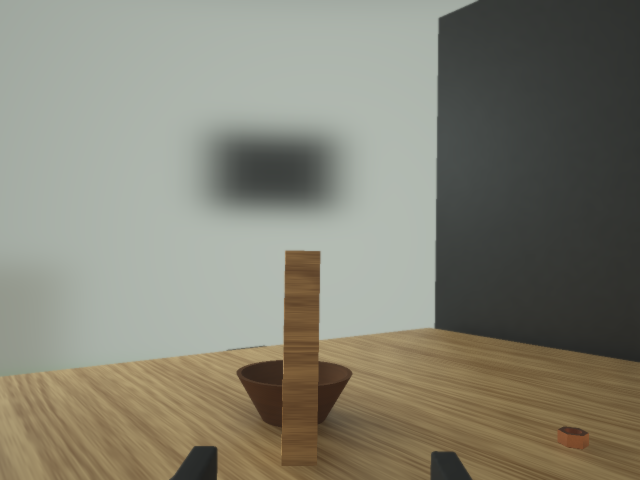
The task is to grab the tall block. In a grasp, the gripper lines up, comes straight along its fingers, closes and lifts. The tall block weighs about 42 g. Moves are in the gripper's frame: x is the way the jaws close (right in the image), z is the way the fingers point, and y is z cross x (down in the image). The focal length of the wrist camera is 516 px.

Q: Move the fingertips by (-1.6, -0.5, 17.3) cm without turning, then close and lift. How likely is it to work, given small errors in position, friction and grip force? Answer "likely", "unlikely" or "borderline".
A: likely
